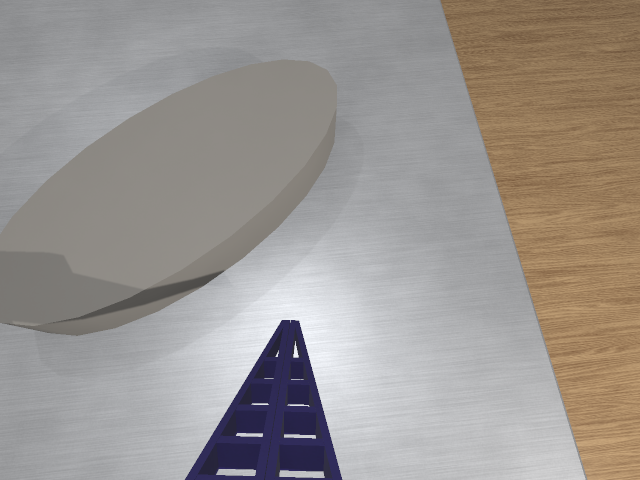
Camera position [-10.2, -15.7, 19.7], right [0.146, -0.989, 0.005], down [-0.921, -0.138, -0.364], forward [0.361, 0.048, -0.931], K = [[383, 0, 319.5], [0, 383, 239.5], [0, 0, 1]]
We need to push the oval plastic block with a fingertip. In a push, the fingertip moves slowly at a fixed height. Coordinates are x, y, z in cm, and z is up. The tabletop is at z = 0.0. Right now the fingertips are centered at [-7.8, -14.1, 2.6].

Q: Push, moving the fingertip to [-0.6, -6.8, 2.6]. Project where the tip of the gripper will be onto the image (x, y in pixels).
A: [173, 166]

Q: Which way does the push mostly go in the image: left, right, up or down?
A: up

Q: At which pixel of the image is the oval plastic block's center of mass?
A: [186, 189]

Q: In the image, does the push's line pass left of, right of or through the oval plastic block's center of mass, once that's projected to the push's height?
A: Through it

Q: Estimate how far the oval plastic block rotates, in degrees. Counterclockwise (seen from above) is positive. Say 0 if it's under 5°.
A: 0
